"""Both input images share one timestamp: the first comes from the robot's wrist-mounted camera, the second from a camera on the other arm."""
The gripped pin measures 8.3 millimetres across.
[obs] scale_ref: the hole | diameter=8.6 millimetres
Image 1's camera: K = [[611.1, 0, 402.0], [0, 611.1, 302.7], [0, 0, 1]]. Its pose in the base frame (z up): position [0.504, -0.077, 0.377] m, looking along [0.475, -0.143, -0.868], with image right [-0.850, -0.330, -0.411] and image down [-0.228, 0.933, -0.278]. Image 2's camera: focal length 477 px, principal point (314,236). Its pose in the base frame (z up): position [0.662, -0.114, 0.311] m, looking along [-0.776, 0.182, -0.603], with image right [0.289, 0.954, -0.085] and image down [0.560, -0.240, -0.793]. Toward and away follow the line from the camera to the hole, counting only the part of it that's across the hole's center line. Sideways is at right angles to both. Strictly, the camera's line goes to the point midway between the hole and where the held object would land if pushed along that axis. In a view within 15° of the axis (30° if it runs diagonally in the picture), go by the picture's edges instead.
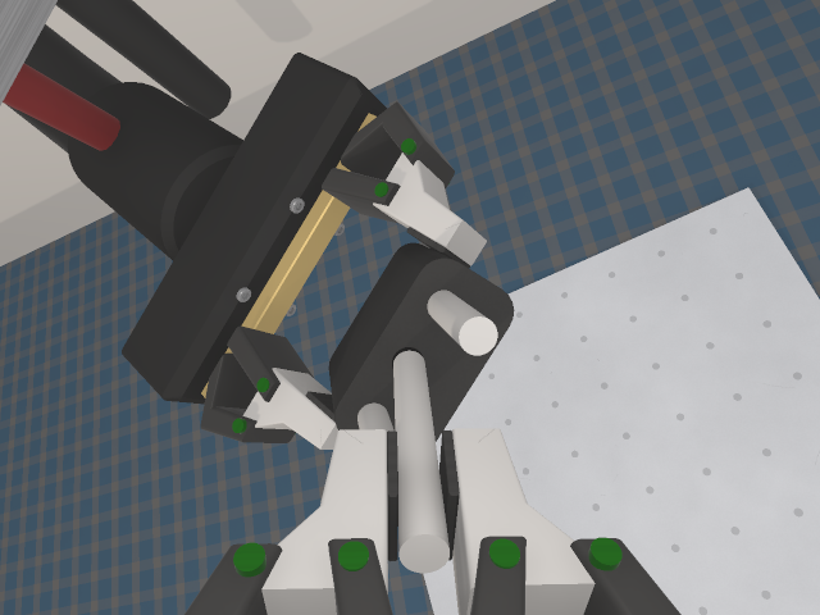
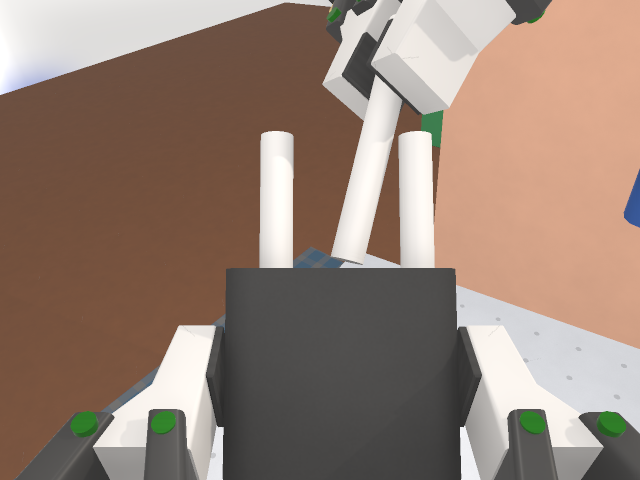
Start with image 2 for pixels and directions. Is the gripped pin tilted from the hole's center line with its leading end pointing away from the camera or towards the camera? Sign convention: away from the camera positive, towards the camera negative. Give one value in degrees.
-2

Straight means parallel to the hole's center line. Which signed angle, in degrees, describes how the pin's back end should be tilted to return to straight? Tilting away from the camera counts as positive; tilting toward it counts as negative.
-2°

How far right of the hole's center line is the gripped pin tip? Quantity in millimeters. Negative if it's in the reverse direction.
0

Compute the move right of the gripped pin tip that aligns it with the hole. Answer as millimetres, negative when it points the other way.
0

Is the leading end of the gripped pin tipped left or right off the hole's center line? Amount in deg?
left, 14°

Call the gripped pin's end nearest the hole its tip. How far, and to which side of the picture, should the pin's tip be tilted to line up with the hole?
14° to the right

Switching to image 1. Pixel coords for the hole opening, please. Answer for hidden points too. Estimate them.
(407,362)

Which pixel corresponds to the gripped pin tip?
(409,364)

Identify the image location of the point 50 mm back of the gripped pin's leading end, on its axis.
(419,493)

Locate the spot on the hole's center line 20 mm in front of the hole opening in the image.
(421,386)

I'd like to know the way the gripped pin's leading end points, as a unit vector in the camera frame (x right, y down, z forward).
[-0.03, -0.38, 0.92]

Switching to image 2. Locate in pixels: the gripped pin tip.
(346,260)

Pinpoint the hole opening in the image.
(346,269)

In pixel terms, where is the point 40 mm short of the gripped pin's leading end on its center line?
(383,110)

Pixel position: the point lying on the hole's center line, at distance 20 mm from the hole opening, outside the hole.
(346,189)

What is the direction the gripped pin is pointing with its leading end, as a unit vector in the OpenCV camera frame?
[-0.24, 0.96, -0.10]

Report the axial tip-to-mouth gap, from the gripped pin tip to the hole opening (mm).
2 mm

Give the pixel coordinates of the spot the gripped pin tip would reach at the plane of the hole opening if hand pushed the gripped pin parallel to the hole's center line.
(346,269)

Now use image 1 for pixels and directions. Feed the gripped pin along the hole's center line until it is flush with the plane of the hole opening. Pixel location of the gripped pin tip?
(407,362)
